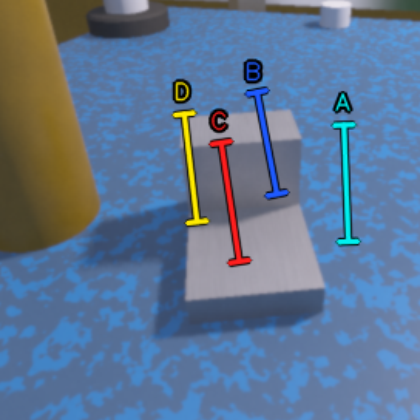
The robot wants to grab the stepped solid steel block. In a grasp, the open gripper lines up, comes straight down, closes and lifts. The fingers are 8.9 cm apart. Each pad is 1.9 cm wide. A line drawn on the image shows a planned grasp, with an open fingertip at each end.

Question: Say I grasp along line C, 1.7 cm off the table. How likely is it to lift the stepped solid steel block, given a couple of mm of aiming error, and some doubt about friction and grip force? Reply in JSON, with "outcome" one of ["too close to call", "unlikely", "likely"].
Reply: {"outcome": "likely"}
